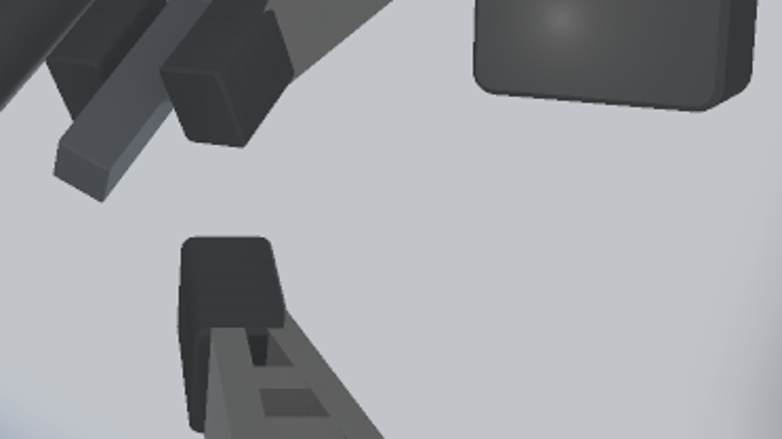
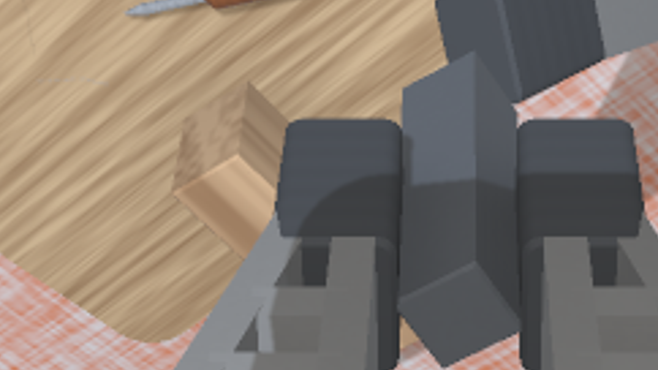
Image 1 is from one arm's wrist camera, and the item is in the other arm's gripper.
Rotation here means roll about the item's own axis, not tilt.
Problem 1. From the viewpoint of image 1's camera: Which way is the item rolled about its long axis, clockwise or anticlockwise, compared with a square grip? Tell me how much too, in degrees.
Clockwise, 31 deg
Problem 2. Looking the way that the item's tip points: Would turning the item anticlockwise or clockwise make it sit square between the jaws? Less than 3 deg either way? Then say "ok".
Clockwise
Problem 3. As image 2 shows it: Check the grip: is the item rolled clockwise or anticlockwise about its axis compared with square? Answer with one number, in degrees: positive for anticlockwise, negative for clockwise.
31
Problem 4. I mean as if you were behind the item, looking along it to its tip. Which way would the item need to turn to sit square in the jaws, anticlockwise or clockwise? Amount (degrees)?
Clockwise, 31 deg
